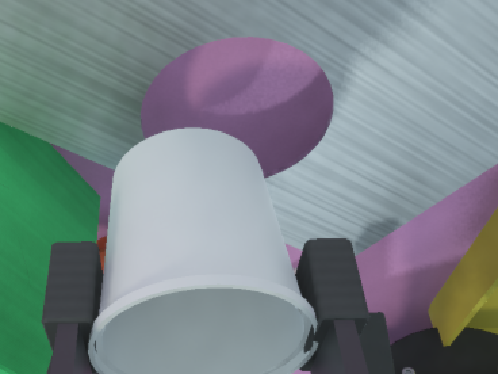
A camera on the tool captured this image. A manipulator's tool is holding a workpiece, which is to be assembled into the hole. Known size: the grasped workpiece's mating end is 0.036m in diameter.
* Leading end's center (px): (187, 185)
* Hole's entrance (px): (236, 119)
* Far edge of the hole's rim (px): (238, 183)
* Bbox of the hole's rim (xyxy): [141, 37, 333, 183]
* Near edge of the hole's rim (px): (233, 37)
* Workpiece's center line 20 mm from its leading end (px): (194, 251)
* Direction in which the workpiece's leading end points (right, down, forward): [-0.05, -0.73, 0.68]
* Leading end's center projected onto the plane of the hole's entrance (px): (185, 149)
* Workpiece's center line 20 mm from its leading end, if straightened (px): (190, 253)

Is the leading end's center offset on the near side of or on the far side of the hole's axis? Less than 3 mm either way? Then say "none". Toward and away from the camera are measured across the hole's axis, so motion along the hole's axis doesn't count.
Far side

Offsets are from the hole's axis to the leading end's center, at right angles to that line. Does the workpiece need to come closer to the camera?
Yes.

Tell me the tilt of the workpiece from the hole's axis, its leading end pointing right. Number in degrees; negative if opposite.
-3

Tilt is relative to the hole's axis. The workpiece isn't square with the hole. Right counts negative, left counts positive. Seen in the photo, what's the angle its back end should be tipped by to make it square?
3°

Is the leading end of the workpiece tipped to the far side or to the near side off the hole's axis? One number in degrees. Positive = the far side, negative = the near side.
2
